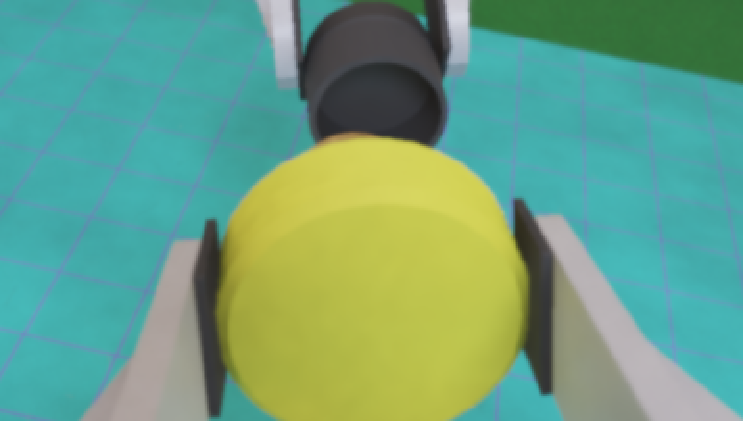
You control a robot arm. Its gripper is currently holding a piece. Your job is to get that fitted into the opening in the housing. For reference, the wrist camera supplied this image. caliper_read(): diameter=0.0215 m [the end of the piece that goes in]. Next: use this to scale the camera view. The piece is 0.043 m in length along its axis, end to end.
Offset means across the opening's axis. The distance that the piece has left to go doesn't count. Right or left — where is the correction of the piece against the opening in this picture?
Right
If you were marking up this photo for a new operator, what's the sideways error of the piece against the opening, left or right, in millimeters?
Left, 6.8 mm
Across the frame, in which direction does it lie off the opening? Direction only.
left
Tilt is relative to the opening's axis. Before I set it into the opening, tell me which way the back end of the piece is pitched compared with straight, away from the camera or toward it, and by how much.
Toward the camera by 7°
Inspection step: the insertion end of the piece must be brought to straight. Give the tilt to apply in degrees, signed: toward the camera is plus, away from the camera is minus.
7°
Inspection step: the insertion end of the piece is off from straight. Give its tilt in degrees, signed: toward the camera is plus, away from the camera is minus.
-7°
